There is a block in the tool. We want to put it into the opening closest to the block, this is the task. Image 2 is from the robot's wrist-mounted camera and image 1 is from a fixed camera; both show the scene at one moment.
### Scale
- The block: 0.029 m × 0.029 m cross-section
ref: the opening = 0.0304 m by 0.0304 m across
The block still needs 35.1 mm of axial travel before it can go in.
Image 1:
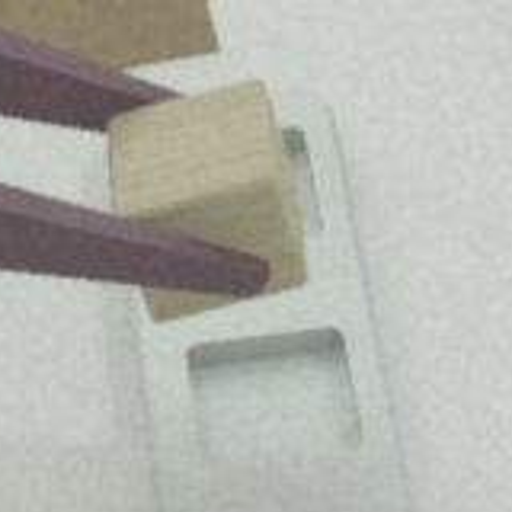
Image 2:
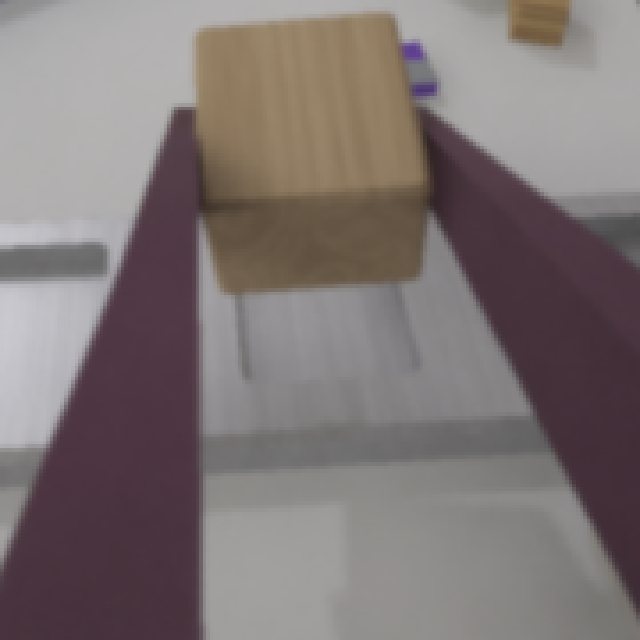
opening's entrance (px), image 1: (273, 395)
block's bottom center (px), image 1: (226, 254)
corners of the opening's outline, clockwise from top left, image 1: (184, 344), (342, 324), (366, 448), (203, 468)
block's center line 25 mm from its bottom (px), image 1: (188, 150)
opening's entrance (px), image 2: (319, 299)
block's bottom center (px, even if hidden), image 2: (309, 197)
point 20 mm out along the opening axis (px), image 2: (326, 224)
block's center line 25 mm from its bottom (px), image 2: (303, 104)
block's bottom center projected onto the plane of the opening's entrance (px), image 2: (298, 337)
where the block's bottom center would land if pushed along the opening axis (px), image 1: (231, 380)

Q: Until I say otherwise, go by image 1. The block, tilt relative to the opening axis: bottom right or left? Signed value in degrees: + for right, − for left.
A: 13

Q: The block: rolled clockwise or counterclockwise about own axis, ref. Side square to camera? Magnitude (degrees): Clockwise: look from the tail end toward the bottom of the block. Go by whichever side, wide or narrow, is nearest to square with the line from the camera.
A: clockwise, 10 deg

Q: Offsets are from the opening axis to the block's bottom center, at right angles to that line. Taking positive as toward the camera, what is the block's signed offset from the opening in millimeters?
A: -4.1 mm

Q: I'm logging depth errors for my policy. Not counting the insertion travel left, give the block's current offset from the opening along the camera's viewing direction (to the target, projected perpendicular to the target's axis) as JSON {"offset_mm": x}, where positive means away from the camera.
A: {"offset_mm": 4.1}

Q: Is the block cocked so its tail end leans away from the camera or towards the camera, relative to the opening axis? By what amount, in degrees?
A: away, 6 deg

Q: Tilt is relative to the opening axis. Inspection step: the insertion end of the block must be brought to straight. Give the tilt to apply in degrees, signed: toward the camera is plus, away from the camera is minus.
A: -6°

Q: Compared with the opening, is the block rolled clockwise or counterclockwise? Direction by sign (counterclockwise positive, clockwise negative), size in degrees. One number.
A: -3

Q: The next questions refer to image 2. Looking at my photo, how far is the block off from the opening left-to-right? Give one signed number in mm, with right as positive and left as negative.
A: -3.1 mm

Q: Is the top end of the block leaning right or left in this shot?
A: Left.

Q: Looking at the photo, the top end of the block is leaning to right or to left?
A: left
